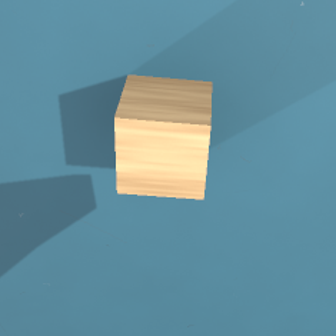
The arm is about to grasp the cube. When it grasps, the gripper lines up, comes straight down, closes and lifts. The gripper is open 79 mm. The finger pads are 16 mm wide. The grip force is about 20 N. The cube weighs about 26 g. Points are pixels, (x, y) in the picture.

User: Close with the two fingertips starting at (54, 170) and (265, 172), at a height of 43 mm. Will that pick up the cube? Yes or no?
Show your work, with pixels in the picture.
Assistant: Way in: clear.
Between the pads: nothing. They close 7 mm short of it.
Answer: No
